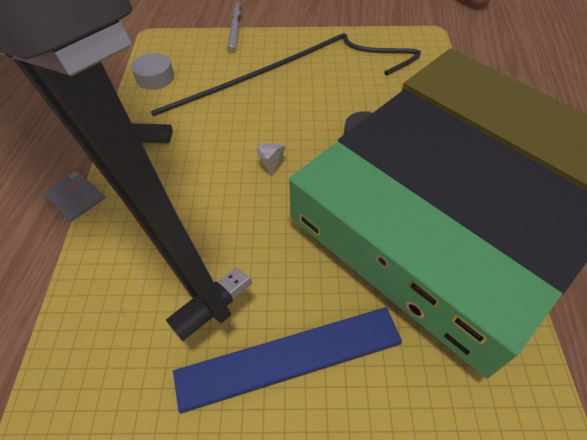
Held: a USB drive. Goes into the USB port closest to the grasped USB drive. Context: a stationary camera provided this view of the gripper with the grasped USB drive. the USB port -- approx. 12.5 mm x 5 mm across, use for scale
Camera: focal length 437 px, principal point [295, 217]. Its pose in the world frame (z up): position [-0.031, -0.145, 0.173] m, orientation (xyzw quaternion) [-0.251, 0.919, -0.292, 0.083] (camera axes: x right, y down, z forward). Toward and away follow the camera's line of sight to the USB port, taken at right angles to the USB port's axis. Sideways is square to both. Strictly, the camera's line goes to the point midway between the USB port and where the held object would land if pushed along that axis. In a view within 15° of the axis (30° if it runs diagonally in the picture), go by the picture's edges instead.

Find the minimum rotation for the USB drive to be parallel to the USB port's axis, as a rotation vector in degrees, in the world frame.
[0, 0, 2]
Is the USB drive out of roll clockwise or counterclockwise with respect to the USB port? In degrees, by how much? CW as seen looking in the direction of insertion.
Counterclockwise, 22°
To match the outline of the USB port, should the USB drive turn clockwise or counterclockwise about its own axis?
Clockwise
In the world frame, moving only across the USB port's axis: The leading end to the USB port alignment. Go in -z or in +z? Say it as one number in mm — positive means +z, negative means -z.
-3.6
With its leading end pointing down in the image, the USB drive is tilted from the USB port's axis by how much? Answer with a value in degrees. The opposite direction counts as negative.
2
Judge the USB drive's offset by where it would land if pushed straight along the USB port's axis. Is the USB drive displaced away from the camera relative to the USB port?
No
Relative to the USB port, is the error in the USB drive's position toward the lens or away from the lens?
Toward the lens
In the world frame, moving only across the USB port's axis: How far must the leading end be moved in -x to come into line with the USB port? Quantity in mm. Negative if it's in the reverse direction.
0.2
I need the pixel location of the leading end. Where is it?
[244, 275]
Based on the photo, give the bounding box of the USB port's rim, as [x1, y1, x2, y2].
[301, 215, 318, 234]
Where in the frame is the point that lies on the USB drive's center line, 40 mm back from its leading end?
[174, 330]
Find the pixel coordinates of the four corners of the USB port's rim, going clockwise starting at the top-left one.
[301, 215], [318, 229], [318, 234], [301, 220]
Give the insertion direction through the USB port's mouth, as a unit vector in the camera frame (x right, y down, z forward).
[0.71, -0.58, 0.40]
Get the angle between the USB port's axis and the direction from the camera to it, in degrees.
65°
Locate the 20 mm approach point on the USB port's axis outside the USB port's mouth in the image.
[282, 247]
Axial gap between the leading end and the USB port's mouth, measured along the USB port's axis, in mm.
44.9 mm
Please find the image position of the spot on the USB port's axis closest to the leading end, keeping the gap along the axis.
[245, 278]
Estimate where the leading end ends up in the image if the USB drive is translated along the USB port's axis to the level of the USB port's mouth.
[309, 220]
